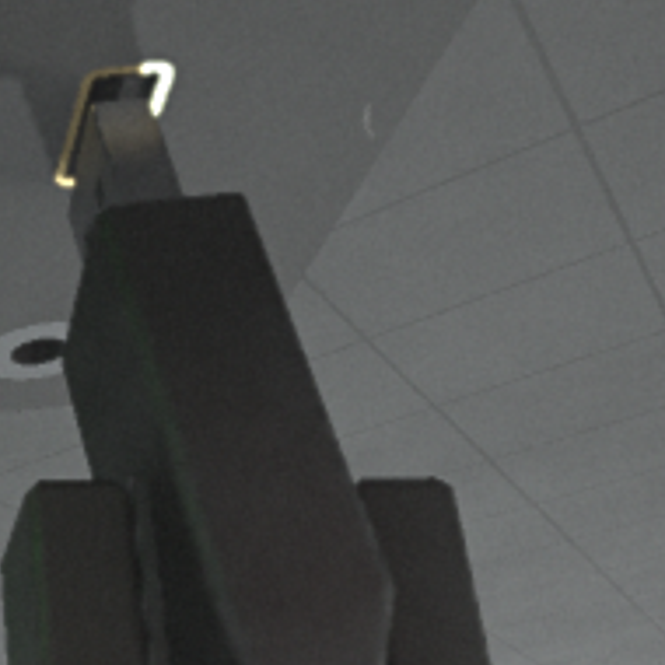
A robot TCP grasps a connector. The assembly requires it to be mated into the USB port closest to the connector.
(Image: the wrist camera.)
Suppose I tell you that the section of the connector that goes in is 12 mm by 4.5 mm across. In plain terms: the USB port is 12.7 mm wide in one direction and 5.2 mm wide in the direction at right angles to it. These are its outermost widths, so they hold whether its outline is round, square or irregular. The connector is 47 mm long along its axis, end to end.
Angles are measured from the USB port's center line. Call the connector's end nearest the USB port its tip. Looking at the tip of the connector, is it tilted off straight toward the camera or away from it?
Away
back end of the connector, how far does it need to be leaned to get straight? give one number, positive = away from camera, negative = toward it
+7°
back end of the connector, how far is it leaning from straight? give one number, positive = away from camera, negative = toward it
-7°
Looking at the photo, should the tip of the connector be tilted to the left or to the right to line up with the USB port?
To the right.
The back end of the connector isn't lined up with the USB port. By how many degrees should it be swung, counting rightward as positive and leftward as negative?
-4°
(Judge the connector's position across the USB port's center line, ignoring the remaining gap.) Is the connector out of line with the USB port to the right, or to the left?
left
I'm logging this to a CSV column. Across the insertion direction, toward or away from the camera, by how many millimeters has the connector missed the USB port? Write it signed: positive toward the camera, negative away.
-2.1
